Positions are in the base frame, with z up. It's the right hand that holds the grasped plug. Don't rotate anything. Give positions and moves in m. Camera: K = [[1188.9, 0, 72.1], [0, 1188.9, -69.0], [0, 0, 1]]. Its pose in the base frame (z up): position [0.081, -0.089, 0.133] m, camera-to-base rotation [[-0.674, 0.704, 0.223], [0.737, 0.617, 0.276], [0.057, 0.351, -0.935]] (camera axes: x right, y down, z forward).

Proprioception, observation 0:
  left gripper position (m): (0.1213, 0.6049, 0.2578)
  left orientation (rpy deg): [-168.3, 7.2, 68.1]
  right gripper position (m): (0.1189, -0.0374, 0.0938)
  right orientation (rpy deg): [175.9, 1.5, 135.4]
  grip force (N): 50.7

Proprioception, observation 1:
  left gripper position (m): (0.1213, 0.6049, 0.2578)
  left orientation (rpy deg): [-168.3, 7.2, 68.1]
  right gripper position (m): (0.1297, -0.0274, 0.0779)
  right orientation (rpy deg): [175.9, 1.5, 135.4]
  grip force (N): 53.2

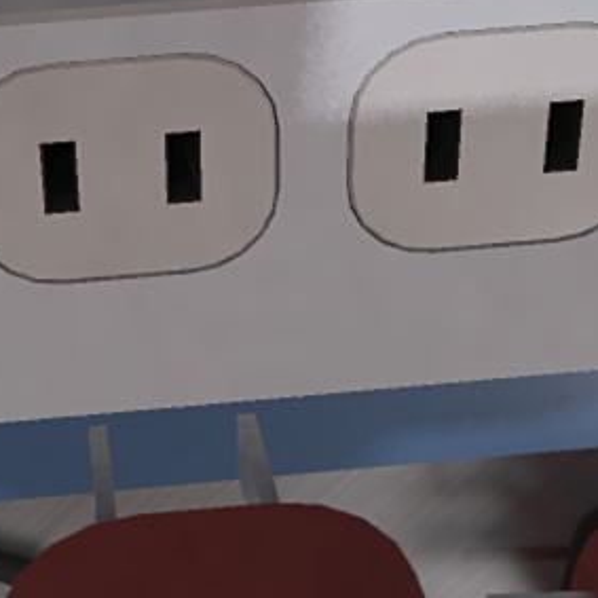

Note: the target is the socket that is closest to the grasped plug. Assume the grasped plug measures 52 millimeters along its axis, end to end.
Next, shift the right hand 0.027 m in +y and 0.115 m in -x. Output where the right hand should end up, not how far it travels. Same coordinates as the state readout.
(0.0147, -0.0004, 0.0779)
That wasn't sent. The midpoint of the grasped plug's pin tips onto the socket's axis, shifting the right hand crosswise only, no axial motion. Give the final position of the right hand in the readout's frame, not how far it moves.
(0.1225, -0.0369, 0.0779)
